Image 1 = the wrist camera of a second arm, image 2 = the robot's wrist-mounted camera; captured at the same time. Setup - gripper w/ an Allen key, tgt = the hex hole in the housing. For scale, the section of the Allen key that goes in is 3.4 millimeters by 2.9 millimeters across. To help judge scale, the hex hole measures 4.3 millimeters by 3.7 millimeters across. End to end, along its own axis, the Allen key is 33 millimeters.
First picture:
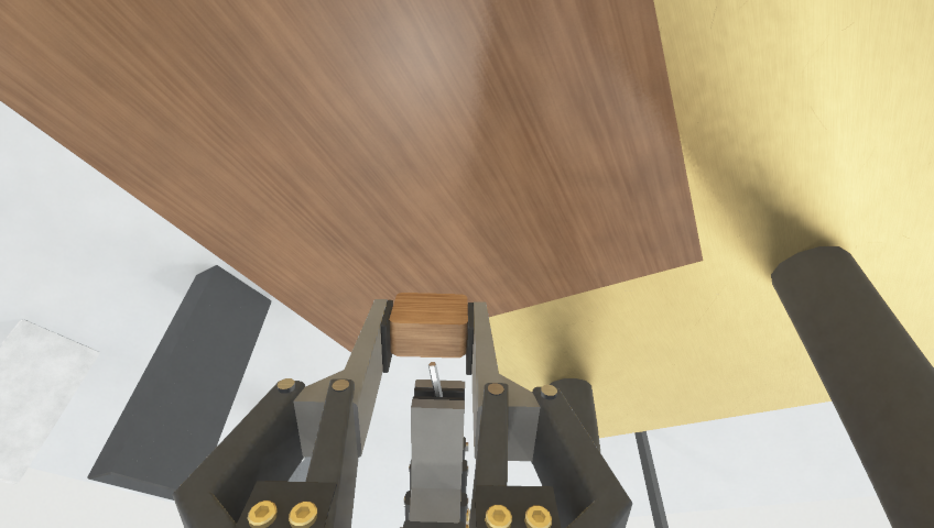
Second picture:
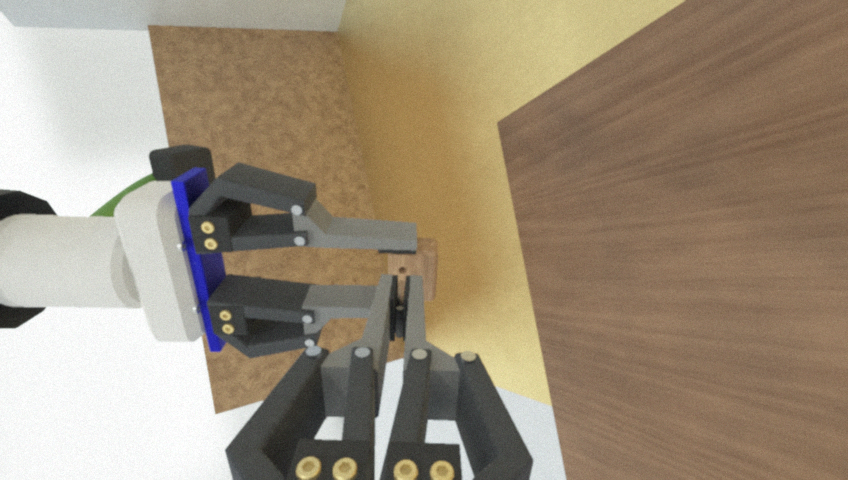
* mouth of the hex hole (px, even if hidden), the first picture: [439, 349]
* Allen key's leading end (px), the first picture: [432, 363]
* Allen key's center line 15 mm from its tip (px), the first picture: [438, 392]
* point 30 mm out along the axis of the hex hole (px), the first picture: [438, 409]
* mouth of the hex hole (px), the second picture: [402, 270]
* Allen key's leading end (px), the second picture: [401, 282]
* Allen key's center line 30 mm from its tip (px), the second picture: [400, 310]
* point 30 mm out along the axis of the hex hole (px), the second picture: [398, 306]
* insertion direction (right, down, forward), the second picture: [0.02, -0.43, 0.90]
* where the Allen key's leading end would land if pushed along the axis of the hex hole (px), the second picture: [402, 275]
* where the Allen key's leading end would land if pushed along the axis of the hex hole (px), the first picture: [432, 349]

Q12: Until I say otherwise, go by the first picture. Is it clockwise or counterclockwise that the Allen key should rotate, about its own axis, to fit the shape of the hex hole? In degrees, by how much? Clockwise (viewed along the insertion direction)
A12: Can't tell exactly from this view: probably between 17° clockwise and 17° counterclockwise. I'd look again from closer, or from another side.

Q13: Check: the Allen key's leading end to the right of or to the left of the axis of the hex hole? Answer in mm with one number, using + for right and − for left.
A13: -2.9

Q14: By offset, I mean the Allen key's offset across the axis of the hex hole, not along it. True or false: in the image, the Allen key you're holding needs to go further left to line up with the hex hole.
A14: False

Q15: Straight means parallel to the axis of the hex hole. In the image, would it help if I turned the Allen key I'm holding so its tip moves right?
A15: Yes

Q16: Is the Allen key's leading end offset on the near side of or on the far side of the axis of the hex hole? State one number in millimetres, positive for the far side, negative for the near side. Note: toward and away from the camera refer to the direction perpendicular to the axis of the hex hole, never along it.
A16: +0.2
